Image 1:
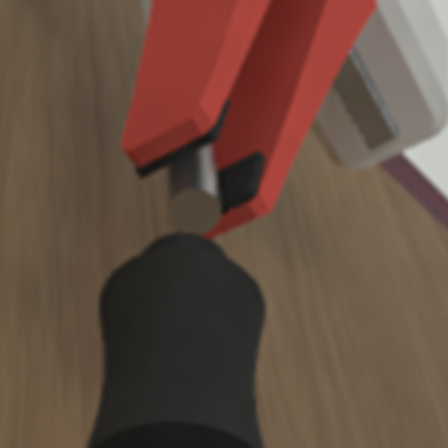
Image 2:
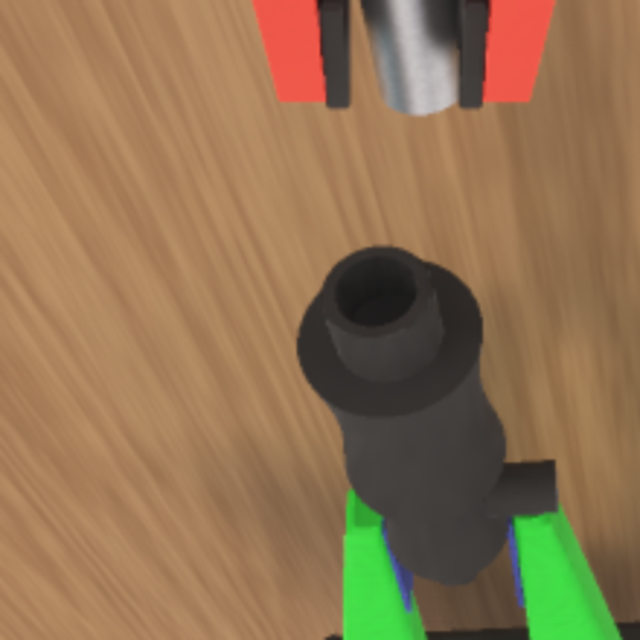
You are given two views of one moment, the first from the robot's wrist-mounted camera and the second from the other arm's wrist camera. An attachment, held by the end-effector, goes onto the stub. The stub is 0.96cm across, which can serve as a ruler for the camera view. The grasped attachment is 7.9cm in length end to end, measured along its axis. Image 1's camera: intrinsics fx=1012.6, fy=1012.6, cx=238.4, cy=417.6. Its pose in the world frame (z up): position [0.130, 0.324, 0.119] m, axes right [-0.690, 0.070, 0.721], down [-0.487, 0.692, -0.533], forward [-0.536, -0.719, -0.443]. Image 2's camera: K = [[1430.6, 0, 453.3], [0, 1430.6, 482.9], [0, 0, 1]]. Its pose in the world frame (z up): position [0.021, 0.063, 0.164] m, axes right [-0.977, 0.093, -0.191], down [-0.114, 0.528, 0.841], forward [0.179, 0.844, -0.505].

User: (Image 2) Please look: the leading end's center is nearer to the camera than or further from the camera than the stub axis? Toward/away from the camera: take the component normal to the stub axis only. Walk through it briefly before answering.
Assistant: Image 2: leading end at [375, 291], stub at [422, 82]
Image 1: leading end at [184, 267], stub at [194, 212]
Let g be the gap along the axis, d the offset away from image 2's camera, and s the offset to the right in image 2
s ≈ -9.9 mm
In image 2 it looks 23.2 mm out along the axis: 0.75 g - 0.67 d - 0.03 s = 23.2
In image 1 it looks -2.3 mm across the axis (right is positive): -0.94 d + 0.35 s = -2.3
Solving: g = 29.4 mm, d = -1.2 mm
=> Nearer
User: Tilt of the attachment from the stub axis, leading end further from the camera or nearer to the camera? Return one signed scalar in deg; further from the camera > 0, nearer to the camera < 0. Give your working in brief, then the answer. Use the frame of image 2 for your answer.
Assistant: Leading end at [375, 291]
50 mm back along its center line: [432, 475]
If it were straight, that would be at [426, 502]
The difference has a component of 24.6 px further from the camera
At about 5.53 px/mm, that's 24.6 / 5.53 = 4.4 mm
Its tail end leans asin(4.4 / 50) = 5° that way, so its leading end points nearer to the camera
=> -5
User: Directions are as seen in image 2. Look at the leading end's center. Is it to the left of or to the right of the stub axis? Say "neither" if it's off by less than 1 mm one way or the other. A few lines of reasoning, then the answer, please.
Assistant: Leading end at [375, 291], stub at [422, 82]
Gap along the axis ≈ 29.7 mm
Pushed straight on, it lands at [332, 109]
Its miss has a component of 94.4 px to the left
Scale that way ≈ 9.53 px/mm
Offset = 94.4 / 9.53 = 9.9 mm
=> Left
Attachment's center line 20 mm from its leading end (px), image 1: [180, 361]
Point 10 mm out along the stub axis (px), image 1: [197, 244]
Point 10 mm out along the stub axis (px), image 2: [434, 151]
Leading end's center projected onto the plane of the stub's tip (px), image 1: [177, 165]
